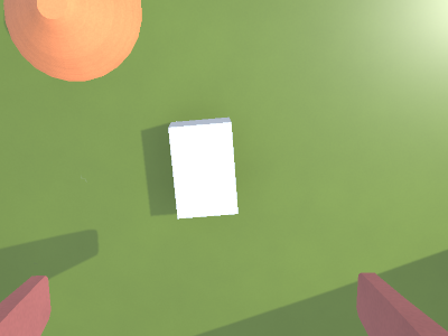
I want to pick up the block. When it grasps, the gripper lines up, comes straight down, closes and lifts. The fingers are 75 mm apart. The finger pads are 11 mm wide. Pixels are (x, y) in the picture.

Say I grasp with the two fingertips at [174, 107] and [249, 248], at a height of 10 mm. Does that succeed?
Yes.
